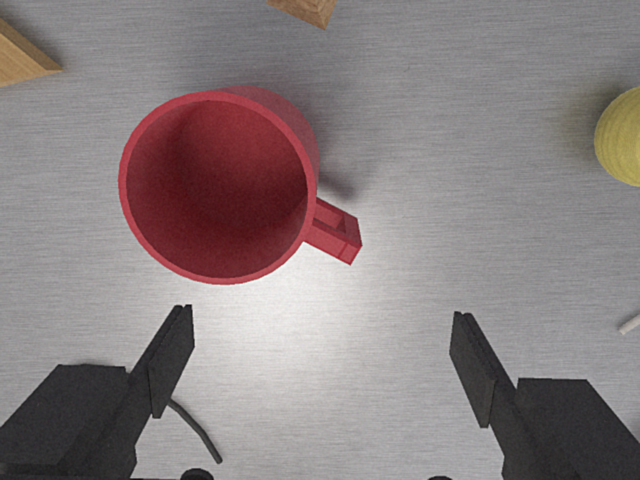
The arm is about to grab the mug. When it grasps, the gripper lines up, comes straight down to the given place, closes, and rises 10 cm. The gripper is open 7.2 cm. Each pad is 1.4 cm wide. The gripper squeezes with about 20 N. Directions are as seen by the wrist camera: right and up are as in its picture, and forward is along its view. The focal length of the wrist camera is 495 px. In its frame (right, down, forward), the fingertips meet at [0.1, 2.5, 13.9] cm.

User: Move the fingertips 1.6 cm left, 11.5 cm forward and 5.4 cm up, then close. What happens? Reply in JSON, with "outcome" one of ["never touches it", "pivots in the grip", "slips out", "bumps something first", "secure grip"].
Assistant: {"outcome": "secure grip"}

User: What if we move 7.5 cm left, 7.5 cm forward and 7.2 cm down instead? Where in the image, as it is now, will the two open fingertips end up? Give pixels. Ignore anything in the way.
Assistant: [65, 461] and [231, 466]

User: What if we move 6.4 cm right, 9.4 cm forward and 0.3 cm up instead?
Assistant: [381, 284] and [534, 289]

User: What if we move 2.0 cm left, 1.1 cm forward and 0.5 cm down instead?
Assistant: [136, 334] and [374, 341]
